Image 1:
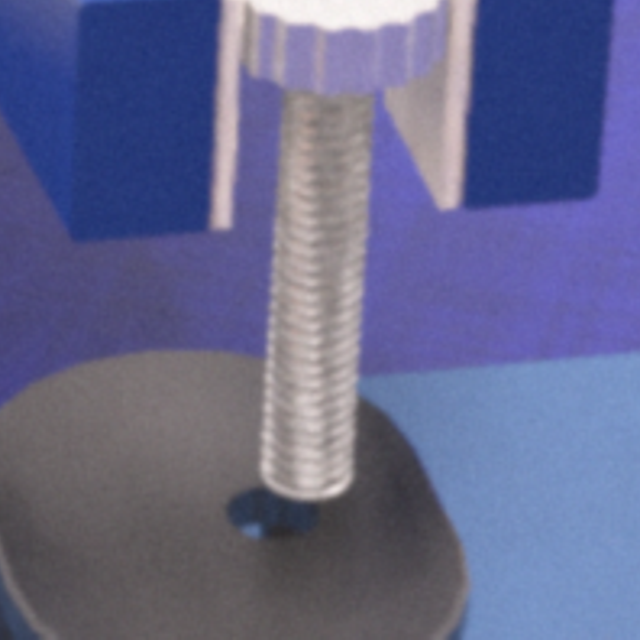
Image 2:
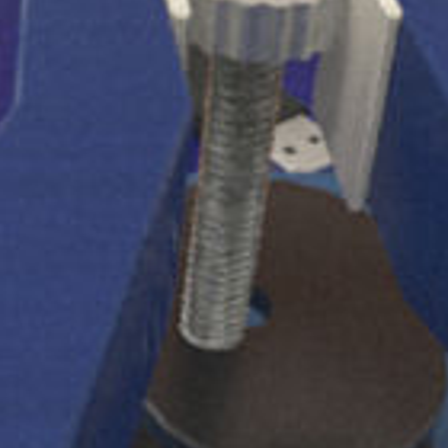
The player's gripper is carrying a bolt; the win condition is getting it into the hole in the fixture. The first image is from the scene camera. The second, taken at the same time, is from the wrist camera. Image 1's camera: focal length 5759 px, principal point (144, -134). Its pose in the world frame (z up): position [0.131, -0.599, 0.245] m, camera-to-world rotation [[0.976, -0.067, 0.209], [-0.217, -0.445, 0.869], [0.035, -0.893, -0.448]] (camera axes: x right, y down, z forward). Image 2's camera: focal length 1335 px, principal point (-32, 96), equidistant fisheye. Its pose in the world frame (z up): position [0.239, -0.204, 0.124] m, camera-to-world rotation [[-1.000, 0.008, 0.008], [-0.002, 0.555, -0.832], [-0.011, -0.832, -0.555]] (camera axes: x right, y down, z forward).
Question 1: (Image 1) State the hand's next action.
Move the bolt 2 mm to the left and 4 mm nearer to the camera. Then guide it straight in.
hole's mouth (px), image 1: (273, 512)
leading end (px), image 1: (306, 476)
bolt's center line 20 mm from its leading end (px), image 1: (321, 212)
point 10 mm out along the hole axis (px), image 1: (279, 380)
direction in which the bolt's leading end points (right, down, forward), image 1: [-0.04, 0.89, 0.46]
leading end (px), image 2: (212, 329)
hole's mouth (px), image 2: (239, 304)
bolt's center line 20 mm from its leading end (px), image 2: (236, 149)
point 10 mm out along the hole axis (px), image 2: (252, 221)
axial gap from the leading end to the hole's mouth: 0 mm
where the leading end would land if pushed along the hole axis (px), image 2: (212, 331)
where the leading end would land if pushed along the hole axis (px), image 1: (305, 479)
